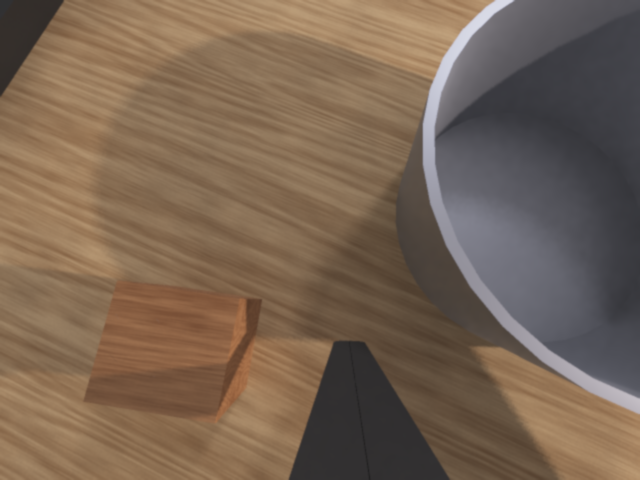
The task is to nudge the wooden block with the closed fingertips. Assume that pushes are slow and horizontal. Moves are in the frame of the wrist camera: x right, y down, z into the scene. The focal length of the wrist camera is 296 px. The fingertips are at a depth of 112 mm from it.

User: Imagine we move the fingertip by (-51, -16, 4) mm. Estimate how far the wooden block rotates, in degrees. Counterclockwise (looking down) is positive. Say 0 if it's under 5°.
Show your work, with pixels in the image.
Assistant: The push goes from (348, 347) to (216, 303).
In the image, it goes mostly left.
The center of mass is at (189, 340). Projected to the push's height, it's at (177, 344).
The push's line passes above the center of mass.
Pushing left, above the center of mass, turns it counterclockwise.
Answer: 17
